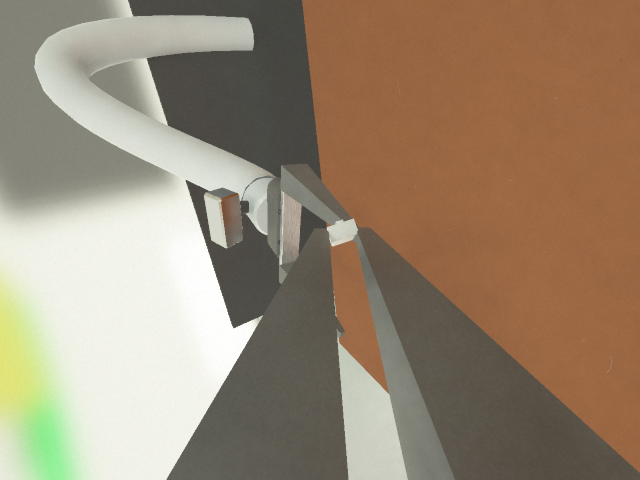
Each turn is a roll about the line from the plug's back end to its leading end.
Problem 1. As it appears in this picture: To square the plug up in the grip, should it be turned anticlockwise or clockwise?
clockwise
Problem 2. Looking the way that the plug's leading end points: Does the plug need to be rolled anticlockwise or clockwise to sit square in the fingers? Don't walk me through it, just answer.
clockwise
